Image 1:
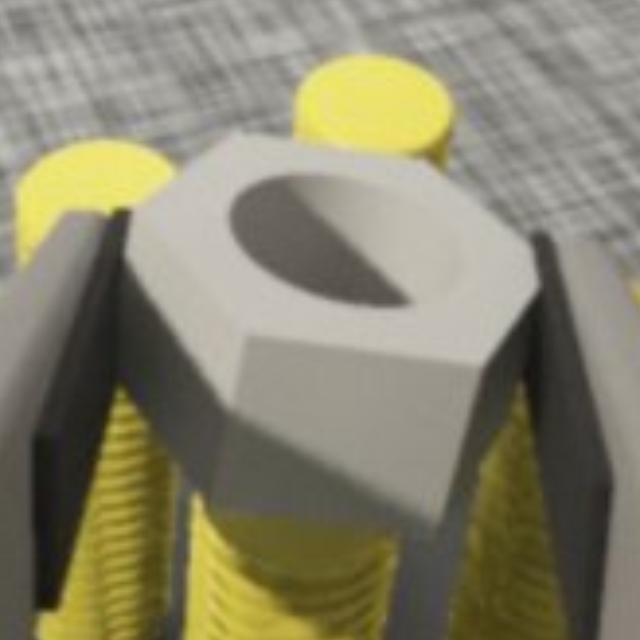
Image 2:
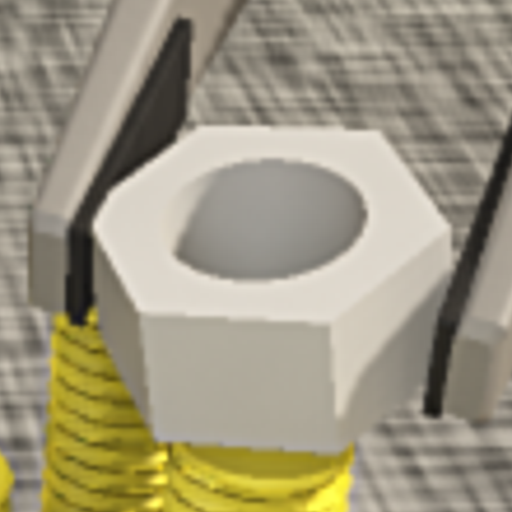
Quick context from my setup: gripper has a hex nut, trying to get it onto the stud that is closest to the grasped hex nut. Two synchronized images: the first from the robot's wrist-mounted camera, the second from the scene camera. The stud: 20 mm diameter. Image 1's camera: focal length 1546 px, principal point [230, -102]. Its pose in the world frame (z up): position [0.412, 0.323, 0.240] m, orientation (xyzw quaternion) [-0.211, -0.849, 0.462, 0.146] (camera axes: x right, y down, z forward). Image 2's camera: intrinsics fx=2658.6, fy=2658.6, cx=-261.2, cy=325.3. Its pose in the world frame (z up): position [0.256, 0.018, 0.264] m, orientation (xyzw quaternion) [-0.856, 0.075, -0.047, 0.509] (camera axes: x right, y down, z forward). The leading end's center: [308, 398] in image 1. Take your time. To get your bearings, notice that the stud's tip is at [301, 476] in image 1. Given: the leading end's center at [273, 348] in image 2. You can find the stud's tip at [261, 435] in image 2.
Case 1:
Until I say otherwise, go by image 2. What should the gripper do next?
Tilt the hex nut's upper end 9° to the right and 12° away from the viewer, pivoting on its leading end. Then guide it straight on.
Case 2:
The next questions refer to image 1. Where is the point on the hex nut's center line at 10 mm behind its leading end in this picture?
[329, 304]
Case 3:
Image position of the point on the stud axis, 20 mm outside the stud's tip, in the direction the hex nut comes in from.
[319, 326]
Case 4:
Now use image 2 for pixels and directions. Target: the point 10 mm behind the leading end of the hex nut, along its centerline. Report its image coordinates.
[266, 273]
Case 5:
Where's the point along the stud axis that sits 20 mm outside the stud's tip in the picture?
[280, 268]
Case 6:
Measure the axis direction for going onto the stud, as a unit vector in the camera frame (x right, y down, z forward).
[0.00, 0.88, 0.48]
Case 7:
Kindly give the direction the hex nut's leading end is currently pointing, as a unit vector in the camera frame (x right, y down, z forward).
[0.19, 0.78, 0.60]
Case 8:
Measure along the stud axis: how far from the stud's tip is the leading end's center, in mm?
10.7 mm
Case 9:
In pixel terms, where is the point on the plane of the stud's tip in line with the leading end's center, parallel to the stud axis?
[263, 436]
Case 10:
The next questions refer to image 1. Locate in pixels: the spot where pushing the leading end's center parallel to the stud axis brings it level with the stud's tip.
[299, 475]
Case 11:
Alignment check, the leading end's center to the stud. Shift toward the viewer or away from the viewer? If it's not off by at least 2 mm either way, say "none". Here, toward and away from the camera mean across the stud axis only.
none
